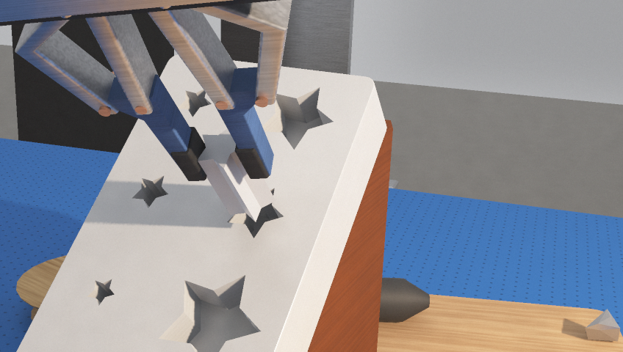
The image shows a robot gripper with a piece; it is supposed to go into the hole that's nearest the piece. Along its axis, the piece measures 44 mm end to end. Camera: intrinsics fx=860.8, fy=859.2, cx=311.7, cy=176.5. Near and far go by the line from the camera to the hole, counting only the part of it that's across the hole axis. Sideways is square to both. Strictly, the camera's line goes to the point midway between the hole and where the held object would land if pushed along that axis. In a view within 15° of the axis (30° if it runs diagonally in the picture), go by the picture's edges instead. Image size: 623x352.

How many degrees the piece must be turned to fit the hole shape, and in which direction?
13° clockwise
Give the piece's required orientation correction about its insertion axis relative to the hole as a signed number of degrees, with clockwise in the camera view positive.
13°
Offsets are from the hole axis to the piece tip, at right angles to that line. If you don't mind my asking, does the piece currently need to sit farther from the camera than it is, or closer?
closer
